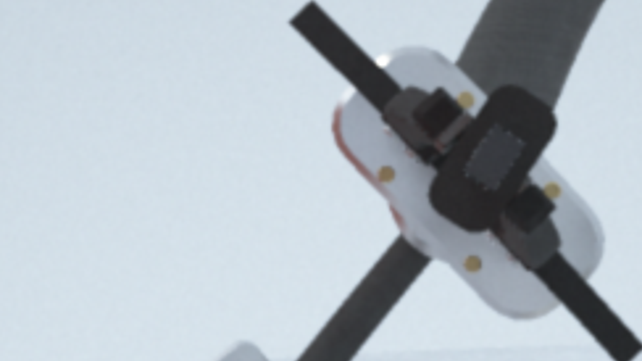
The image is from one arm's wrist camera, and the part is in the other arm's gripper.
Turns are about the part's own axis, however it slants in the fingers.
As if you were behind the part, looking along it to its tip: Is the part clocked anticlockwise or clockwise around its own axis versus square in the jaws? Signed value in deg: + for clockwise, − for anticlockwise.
13
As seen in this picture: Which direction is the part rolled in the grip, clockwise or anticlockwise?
anticlockwise
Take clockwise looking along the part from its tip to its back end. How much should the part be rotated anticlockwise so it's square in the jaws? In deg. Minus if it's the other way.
-13
